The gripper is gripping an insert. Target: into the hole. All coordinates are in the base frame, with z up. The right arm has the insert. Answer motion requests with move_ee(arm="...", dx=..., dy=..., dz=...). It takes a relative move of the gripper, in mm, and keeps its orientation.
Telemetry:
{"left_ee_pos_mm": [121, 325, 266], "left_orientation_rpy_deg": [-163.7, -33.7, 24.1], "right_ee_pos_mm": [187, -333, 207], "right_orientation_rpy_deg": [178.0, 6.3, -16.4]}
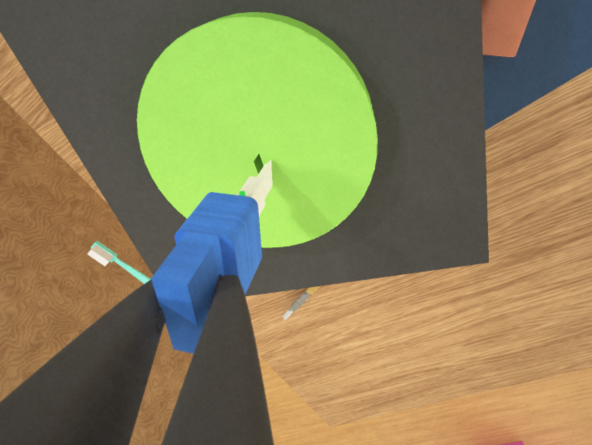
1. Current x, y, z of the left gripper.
[121, 325, 266]
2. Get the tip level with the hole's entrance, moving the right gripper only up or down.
move_ee(arm="right", dx=0, dy=0, dz=0)
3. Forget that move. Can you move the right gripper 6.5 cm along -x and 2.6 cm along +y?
move_ee(arm="right", dx=-65, dy=26, dz=0)
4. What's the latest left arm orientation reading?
[-163.7, -33.7, 24.1]
